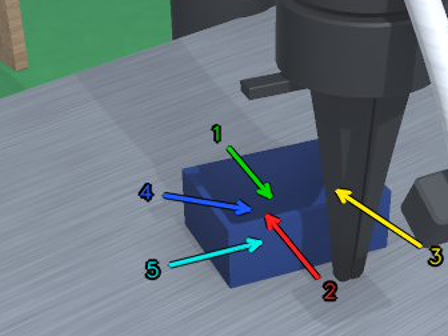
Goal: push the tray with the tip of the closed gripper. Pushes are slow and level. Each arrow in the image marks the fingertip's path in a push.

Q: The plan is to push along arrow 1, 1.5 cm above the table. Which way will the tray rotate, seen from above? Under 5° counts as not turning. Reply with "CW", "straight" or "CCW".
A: straight
